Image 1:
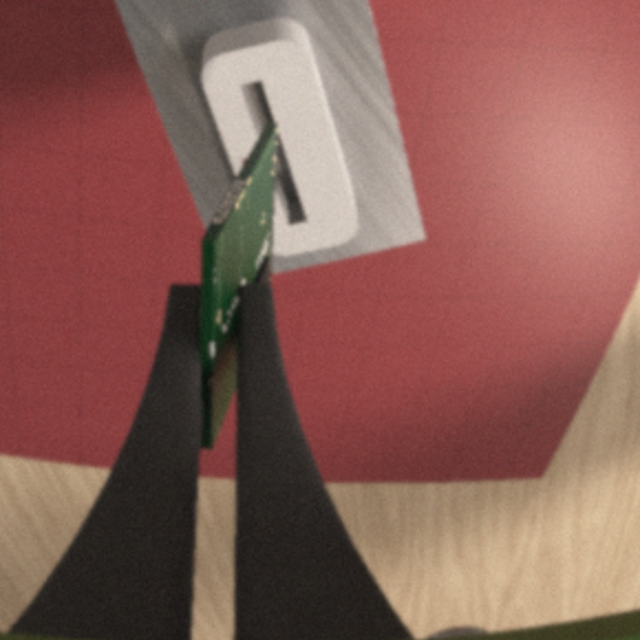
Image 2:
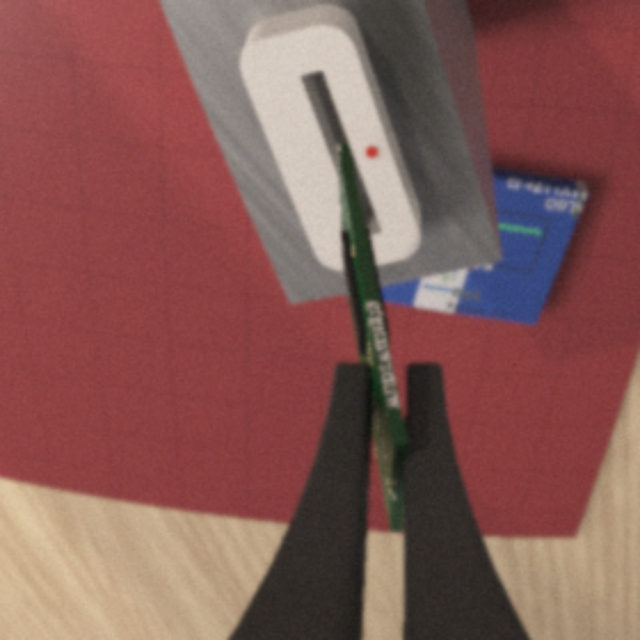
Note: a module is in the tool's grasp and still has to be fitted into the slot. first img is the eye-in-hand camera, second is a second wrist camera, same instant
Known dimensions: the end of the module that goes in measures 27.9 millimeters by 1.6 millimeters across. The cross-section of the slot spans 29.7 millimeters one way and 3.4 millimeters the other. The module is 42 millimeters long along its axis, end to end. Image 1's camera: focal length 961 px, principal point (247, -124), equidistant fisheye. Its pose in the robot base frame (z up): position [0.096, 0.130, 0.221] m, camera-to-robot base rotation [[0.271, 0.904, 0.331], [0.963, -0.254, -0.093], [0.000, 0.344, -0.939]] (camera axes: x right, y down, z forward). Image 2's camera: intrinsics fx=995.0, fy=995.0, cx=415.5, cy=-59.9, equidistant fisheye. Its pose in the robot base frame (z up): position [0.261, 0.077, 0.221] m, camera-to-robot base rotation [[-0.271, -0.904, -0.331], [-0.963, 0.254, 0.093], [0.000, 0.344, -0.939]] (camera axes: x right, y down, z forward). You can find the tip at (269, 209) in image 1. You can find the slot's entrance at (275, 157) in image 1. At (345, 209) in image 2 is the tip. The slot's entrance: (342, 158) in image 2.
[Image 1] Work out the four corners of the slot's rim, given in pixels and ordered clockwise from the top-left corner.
(239, 85), (261, 80), (308, 221), (288, 225)

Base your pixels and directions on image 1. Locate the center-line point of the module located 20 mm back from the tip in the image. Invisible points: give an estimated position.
(244, 267)

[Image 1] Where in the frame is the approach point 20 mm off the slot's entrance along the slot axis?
(279, 239)

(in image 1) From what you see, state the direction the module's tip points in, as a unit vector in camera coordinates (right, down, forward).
[0.18, -0.05, 0.98]

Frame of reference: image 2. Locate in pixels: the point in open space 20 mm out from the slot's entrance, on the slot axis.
(333, 239)

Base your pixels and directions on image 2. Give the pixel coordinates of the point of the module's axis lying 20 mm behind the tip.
(368, 333)

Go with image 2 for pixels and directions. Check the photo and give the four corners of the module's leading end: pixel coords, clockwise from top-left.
(336, 143), (349, 141), (353, 265), (342, 266)

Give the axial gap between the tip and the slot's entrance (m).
0.0132

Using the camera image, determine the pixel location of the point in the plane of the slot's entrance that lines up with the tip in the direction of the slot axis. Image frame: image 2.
(351, 157)

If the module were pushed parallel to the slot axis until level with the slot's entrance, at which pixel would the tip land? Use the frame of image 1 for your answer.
(267, 157)

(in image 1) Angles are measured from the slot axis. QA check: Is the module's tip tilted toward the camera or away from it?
The tip is tilted 18° away from the camera.

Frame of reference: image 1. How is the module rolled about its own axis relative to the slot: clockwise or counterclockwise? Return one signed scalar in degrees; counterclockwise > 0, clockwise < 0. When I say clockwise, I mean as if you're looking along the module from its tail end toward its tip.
-16

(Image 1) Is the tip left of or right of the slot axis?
Left
